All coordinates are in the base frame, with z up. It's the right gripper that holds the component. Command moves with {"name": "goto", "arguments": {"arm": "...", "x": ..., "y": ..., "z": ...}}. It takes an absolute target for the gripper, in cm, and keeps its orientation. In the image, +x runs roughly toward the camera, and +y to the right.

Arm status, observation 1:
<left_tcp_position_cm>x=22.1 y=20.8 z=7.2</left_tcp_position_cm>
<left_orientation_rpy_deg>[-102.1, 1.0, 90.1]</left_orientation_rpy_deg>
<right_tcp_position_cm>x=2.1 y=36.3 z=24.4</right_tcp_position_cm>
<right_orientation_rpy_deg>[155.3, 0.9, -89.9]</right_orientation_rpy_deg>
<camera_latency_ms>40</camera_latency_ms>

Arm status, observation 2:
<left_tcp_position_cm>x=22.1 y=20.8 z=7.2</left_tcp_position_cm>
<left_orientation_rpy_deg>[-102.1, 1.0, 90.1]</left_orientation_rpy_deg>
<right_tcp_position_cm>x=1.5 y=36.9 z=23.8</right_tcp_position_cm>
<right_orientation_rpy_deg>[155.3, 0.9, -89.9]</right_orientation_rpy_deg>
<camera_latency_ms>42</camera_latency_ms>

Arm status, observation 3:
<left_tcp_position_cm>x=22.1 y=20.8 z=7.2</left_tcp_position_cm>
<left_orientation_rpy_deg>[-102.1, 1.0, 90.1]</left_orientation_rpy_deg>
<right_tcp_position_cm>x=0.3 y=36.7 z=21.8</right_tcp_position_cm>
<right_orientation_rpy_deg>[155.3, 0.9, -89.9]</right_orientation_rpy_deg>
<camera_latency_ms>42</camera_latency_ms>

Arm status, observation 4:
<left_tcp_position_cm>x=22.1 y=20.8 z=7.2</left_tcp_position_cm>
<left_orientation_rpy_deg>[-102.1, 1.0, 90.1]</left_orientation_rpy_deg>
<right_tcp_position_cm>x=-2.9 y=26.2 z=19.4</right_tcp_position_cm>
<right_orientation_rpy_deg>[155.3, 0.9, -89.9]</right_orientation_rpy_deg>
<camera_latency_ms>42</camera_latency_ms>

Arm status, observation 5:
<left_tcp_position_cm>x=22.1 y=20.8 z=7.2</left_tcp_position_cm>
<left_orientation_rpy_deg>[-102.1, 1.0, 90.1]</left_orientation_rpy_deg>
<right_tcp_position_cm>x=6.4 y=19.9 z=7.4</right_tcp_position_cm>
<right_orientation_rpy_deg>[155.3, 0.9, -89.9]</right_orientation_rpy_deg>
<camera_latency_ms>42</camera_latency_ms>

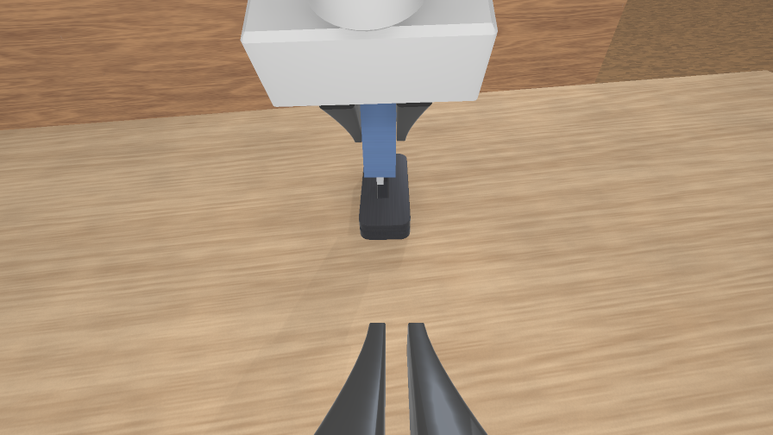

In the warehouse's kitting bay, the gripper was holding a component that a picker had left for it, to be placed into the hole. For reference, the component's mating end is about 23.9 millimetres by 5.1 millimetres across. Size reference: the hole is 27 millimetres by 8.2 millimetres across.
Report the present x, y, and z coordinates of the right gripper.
x=6.4 y=19.9 z=7.4
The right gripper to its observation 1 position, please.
{"name": "goto", "arguments": {"arm": "right", "x": 2.1, "y": 36.3, "z": 24.4}}
